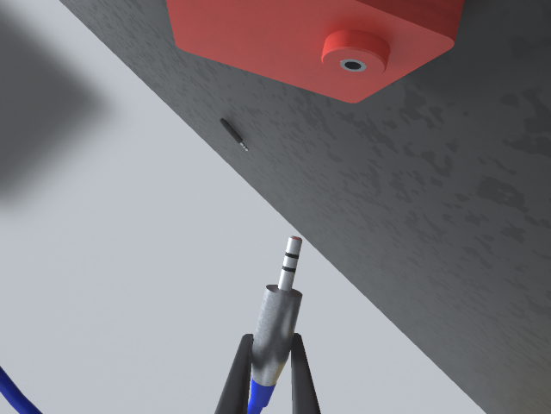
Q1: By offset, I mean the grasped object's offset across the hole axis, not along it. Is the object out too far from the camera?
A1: Yes

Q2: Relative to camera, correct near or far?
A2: Near

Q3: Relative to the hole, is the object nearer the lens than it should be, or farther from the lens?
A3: Farther

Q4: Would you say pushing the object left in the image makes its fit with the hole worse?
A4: Yes
